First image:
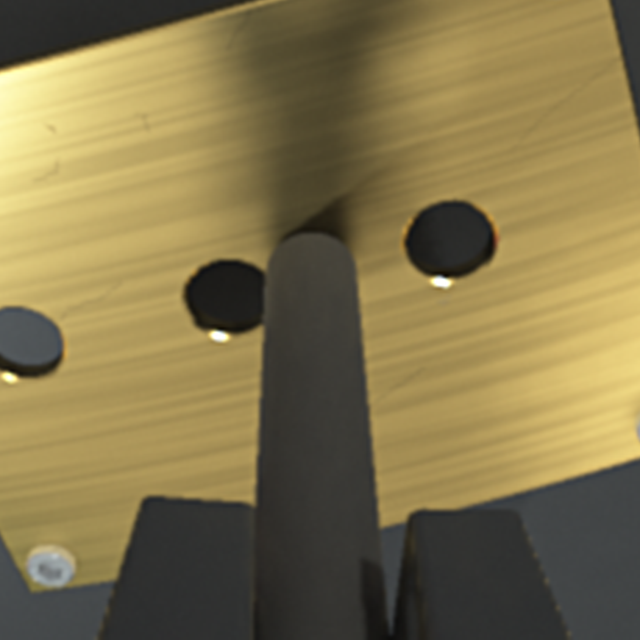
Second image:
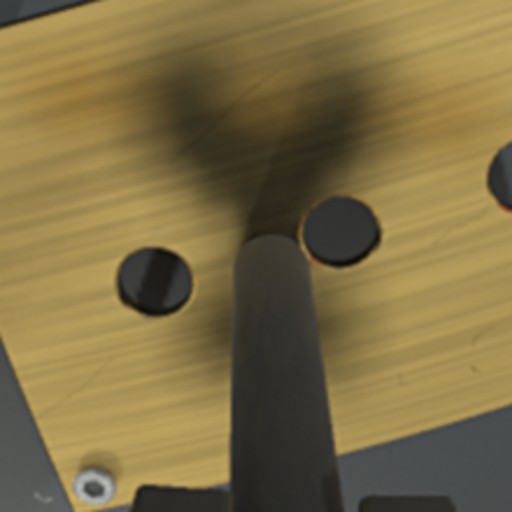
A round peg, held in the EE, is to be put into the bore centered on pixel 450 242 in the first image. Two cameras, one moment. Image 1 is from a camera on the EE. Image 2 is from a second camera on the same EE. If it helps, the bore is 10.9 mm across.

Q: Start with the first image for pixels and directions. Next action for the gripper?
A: Tilt the round peg's tail end 3° away from the camera, pivoting on its tip. Move the round peg 16.6 mm right and 0.7 mm towards the camera. Then slide it straight in.
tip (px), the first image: (311, 273)
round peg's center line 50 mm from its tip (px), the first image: (317, 539)
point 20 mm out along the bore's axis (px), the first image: (471, 332)
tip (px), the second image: (271, 269)
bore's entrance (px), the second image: (155, 283)
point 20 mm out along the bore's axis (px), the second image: (141, 344)
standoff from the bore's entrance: 1.6 mm
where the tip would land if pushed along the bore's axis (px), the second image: (271, 265)
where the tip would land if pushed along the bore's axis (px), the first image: (311, 266)

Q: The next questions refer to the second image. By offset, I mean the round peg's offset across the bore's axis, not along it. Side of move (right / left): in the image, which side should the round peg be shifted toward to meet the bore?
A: Left
